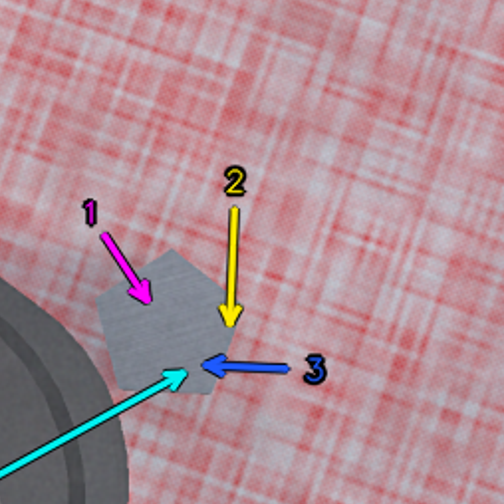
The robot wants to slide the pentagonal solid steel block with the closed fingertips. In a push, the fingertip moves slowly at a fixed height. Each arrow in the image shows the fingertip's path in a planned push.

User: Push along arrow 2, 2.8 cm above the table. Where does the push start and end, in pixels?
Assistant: From (234, 209) to (229, 323)

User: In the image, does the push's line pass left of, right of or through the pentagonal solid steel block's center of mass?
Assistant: Right of it

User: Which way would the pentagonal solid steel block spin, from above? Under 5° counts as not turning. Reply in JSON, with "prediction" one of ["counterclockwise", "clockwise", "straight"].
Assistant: {"prediction": "clockwise"}
